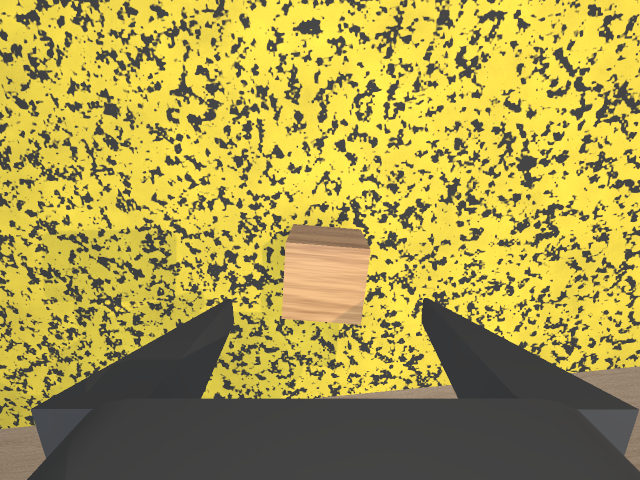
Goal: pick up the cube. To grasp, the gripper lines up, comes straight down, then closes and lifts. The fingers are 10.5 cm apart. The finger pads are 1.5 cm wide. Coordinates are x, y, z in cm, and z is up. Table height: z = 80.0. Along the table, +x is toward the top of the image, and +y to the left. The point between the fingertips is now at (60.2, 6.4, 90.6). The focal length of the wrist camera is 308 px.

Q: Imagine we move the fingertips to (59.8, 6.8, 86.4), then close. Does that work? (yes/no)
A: no
